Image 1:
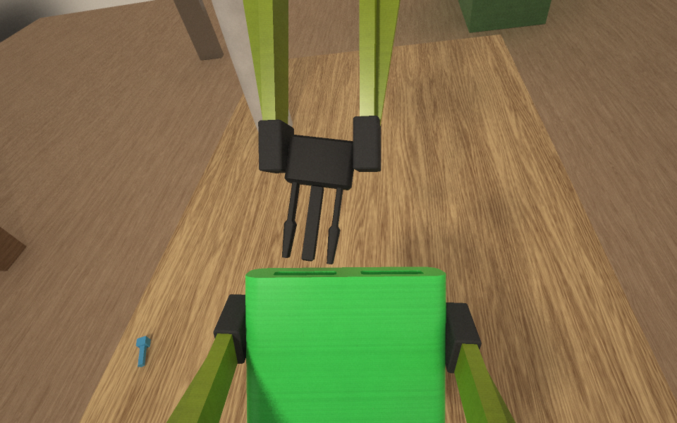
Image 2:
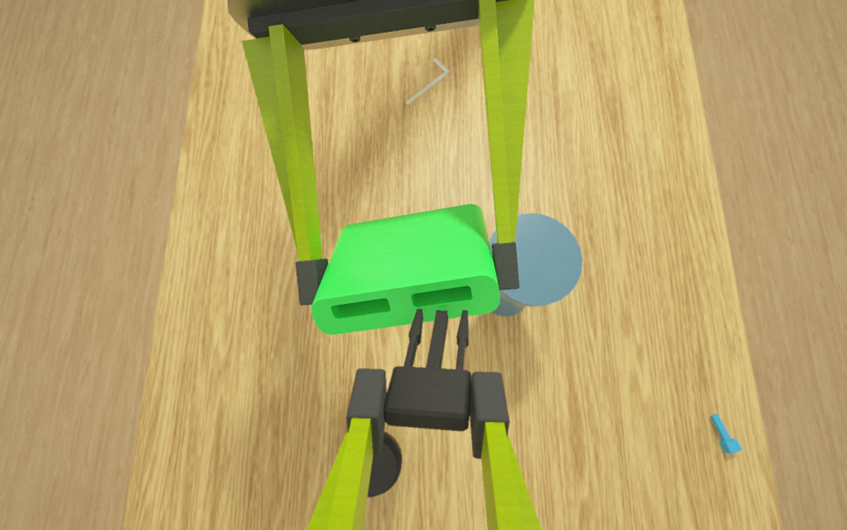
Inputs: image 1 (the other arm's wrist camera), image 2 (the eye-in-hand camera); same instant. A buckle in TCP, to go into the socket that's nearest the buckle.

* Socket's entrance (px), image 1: [305, 273]
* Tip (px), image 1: [307, 260]
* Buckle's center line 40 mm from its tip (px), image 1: [322, 152]
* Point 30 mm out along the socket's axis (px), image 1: [304, 187]
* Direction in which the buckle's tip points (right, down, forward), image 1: [-0.13, 0.99, -0.03]
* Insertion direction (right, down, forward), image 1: [0.00, 1.00, 0.03]
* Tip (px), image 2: [442, 314]
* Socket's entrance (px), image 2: [441, 297]
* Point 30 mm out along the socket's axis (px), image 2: [442, 354]
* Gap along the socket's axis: 3.6 mm
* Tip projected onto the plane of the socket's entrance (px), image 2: [442, 308]
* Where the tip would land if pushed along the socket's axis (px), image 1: [308, 270]

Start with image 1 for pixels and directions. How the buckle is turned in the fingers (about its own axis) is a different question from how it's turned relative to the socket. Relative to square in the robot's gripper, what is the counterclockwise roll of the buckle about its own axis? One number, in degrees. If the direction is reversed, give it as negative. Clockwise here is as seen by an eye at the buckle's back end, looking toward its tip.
5.4

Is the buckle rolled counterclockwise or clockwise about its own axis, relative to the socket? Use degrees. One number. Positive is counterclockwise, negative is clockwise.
-6.7

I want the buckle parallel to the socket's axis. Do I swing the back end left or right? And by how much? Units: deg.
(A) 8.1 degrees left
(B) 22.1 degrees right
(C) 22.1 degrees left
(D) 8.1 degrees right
A

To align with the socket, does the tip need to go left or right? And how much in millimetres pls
Left, 0.9 mm

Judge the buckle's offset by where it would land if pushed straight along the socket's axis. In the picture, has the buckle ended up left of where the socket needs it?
No

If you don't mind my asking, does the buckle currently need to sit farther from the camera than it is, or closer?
closer

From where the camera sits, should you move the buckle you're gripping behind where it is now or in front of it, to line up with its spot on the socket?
In front

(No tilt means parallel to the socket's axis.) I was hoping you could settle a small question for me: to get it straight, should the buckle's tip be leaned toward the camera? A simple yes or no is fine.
No

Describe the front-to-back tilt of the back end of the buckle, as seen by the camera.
Leaning away from the camera
